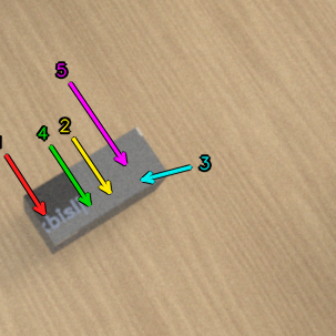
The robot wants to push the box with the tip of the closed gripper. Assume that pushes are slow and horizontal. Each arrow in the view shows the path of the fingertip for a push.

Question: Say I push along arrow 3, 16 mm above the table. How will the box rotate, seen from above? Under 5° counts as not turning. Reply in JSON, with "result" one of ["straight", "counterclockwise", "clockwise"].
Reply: {"result": "straight"}
